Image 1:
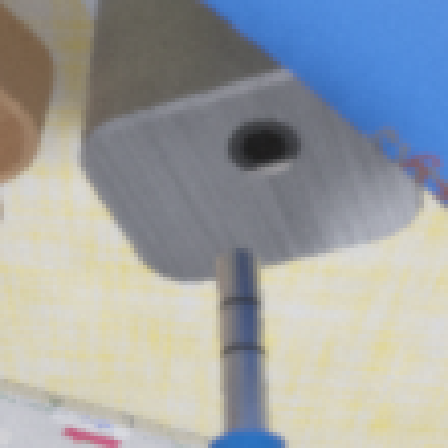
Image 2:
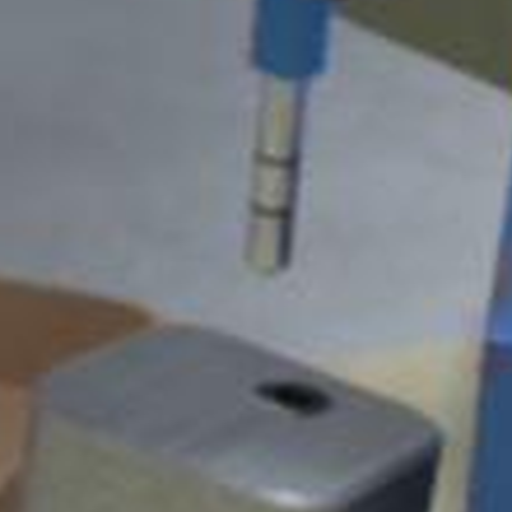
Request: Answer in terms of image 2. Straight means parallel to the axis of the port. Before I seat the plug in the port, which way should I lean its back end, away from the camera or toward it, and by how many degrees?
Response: Away from the camera, by 4 degrees.
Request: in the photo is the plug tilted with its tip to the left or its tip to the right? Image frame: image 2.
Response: right
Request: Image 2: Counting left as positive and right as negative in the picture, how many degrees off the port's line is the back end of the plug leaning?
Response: 3°
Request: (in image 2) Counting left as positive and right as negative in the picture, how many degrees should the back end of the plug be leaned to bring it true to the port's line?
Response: -3°
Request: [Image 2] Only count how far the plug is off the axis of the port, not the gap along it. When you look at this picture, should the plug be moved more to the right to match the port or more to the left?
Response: right
